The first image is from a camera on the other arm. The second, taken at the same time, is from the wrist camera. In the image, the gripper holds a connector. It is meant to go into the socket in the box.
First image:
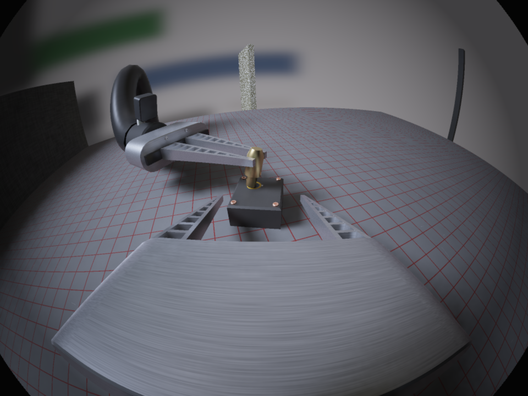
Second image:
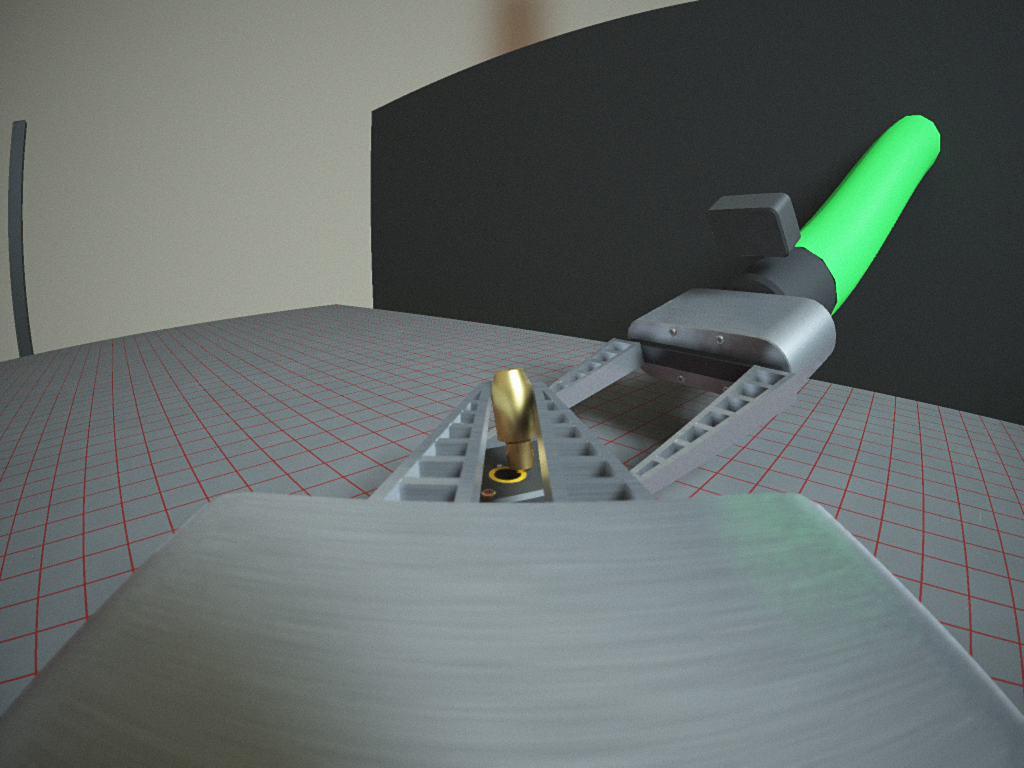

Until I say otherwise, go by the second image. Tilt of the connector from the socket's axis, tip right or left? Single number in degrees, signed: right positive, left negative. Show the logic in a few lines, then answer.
Tip at (522, 469)
30 mm back along its center line: (512, 397)
If it were straight, that would be at (522, 399)
The difference has a component of 10.4 px left
At about 2.55 px/mm, that's 10.4 / 2.55 = 4.1 mm
Its top leans asin(4.1 / 30) = 8° that way, so its tip points right
Answer: 8
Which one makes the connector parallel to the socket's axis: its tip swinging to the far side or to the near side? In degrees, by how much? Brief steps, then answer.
Tip at (522, 469)
30 mm back along its center line: (512, 397)
If it were straight, that would be at (522, 399)
The difference has a component of 3.3 px to the far side
At about 0.75 px/mm, that's 3.3 / 0.75 = 4.4 mm
Its top leans asin(4.4 / 30) = 8° that way, so its tip points to the near side
Answer: far side, 8°
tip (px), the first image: (250, 186)
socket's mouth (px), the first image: (254, 185)
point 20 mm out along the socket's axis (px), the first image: (253, 168)
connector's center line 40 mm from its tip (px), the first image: (256, 149)
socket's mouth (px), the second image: (507, 474)
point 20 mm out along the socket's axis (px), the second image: (507, 428)
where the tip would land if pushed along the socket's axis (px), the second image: (522, 474)
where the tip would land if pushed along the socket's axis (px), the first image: (250, 187)
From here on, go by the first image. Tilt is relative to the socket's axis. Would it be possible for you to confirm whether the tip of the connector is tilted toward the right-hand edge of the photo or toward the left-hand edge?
It is tilted toward the left-hand edge.
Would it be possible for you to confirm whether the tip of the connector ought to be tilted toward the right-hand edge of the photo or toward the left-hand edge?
It ought to be tilted toward the right-hand edge.
